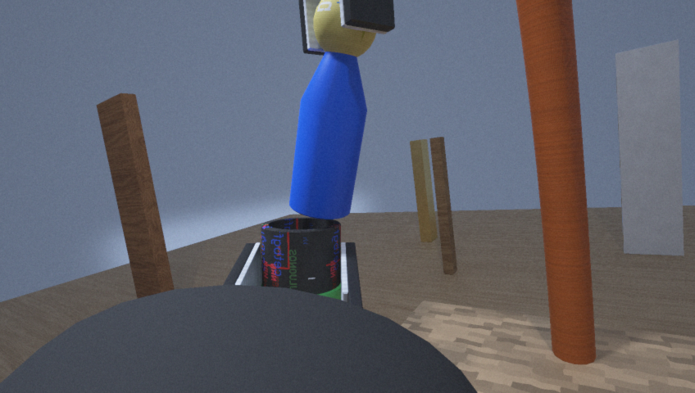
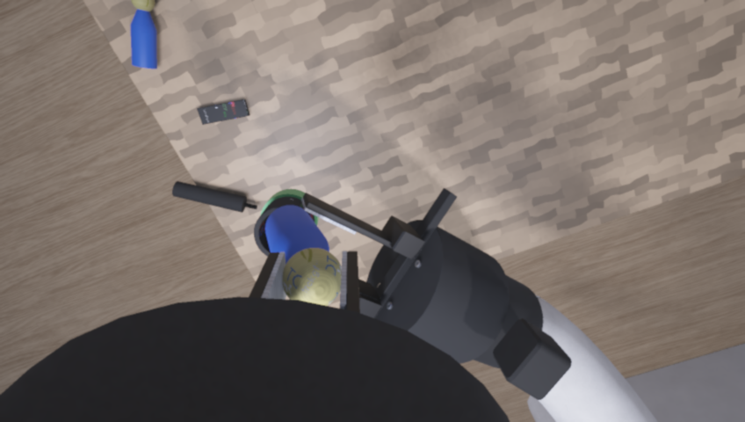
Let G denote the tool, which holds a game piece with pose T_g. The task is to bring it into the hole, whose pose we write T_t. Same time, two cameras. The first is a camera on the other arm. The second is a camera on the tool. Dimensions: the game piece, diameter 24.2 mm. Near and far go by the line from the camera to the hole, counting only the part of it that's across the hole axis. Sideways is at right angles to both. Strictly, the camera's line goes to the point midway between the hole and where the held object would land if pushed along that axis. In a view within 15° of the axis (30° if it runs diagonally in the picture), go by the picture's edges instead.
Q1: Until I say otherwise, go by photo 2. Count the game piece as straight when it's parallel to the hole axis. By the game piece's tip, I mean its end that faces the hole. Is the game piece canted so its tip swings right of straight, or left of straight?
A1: Left
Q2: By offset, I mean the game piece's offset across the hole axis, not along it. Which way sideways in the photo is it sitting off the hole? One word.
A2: right
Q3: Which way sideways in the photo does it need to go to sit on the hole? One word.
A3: left
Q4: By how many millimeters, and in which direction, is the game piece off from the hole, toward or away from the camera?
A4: 7.2 mm toward the camera
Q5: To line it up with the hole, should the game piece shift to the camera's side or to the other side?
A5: the other side
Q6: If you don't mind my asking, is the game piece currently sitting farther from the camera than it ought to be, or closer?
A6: closer
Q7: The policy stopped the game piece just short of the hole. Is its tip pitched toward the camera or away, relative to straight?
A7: Its tip is pitched away from the camera.
